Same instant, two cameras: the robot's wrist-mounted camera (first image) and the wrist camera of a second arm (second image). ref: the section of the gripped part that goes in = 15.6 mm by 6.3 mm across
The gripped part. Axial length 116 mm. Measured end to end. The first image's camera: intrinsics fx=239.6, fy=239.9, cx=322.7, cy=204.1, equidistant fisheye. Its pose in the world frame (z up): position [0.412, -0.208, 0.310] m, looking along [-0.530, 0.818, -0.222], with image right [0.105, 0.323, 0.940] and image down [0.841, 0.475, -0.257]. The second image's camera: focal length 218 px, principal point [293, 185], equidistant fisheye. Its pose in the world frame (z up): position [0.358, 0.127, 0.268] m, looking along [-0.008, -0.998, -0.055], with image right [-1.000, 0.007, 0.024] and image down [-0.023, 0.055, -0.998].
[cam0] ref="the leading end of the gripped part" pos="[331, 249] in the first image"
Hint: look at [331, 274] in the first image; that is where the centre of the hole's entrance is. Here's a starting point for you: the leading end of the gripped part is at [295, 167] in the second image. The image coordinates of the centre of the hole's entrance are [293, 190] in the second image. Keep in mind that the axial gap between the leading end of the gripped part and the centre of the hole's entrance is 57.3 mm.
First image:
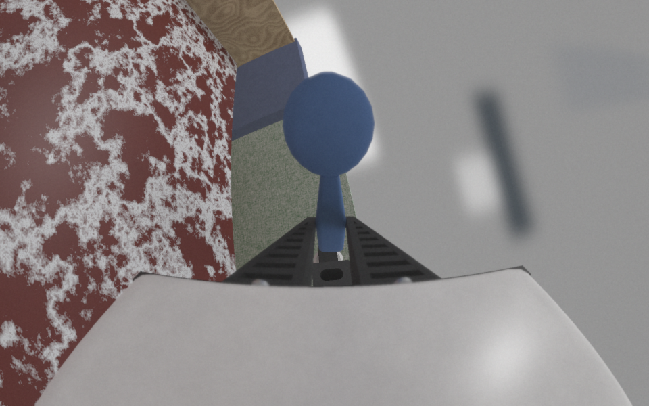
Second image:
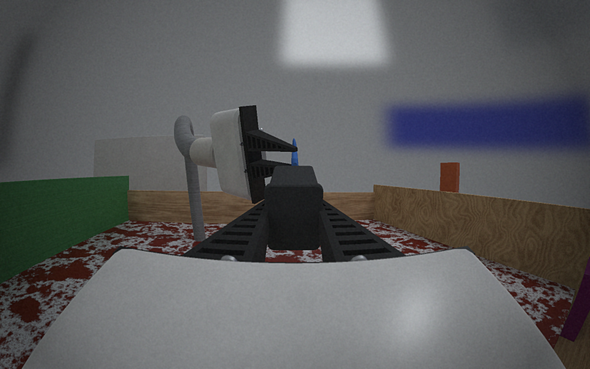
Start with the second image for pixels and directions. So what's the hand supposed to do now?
Turn the gripped part 5° counterclockwise, as seen from its rear end. Then slide it straight in.
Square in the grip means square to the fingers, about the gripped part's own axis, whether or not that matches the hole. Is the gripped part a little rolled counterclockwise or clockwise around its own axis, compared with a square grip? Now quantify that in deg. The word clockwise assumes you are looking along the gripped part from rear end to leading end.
0°
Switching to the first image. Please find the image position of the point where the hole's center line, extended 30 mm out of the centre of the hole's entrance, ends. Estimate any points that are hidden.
[331, 264]
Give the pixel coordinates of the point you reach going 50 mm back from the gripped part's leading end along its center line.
[330, 209]
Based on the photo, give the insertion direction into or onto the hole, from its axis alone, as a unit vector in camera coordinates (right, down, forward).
[0.04, 0.53, 0.85]
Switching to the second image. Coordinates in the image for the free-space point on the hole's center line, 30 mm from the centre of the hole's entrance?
[293, 176]
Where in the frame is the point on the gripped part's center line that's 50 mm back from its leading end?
[294, 155]
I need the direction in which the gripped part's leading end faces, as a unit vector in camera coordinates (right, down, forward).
[0.00, 0.34, -0.94]
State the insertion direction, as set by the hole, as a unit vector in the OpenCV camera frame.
[0.00, 0.34, -0.94]
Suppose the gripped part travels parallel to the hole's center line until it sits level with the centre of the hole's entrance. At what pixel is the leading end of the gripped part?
[295, 190]
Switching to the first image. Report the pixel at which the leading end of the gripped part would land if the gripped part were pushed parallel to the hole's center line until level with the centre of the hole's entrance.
[331, 273]
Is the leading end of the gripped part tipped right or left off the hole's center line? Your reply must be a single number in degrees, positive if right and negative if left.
0
